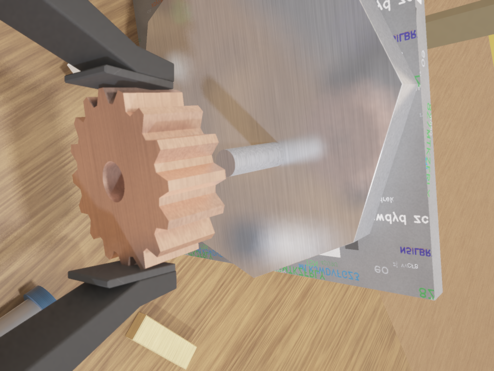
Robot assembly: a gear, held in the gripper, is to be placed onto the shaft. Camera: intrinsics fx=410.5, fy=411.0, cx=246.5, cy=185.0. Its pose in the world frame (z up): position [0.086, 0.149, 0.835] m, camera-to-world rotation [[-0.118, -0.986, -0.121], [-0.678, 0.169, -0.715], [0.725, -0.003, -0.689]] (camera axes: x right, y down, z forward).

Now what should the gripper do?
It's lined up and straight, so slide it straight on.
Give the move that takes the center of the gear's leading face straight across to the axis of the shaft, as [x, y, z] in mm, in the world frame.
[-0.5, 0.0, 0.6]
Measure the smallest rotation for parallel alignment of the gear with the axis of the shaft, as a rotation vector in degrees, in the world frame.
[0, 0, 0]
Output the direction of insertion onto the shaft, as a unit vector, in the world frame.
[0.00, -1.00, 0.00]
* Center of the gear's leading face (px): (168, 172)
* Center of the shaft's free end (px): (225, 163)
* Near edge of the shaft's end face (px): (234, 161)
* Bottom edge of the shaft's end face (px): (227, 176)
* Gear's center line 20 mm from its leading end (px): (117, 181)
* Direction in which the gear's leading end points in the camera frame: [0.68, -0.17, 0.72]
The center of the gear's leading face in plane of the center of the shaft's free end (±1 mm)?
No
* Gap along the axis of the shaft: 27.7 mm
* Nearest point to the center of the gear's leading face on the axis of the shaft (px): (169, 173)
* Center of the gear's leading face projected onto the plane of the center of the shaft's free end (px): (224, 162)
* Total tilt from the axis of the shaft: 0 degrees
